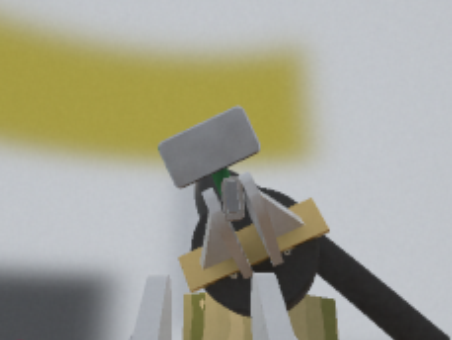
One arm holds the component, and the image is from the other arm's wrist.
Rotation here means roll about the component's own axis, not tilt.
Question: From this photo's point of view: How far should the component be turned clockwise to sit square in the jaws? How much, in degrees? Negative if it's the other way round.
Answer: -18.8

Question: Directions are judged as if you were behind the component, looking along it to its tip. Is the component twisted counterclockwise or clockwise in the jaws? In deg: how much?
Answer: Counterclockwise, 18.8 degrees

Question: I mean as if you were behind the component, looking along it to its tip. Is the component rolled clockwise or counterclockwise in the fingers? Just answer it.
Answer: Counterclockwise
